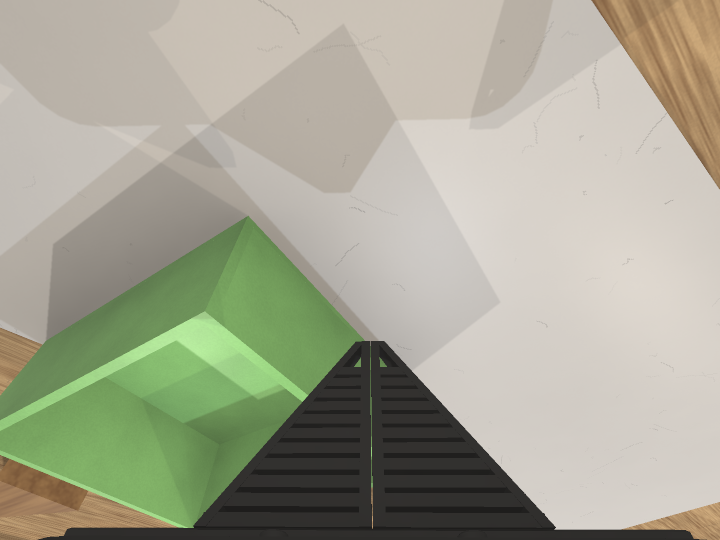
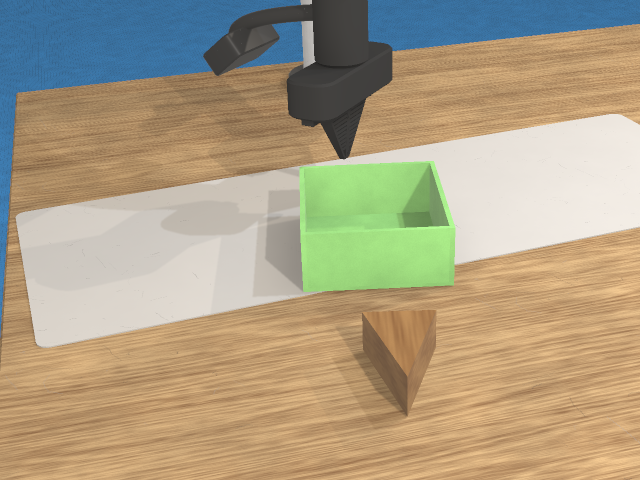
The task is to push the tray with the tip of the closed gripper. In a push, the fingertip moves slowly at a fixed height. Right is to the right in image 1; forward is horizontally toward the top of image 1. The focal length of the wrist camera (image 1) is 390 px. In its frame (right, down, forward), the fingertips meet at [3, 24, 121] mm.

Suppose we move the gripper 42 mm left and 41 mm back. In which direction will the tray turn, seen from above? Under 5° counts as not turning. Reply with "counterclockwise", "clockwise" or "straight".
straight

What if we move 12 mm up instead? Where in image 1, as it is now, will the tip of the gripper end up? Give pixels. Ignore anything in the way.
[370, 380]

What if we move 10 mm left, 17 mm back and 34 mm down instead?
[345, 309]

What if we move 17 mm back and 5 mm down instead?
[369, 367]

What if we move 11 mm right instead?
[404, 347]

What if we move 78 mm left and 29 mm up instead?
[64, 434]

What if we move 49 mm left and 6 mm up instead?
[207, 360]

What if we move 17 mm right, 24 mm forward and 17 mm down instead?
[427, 252]

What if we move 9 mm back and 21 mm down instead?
[369, 319]
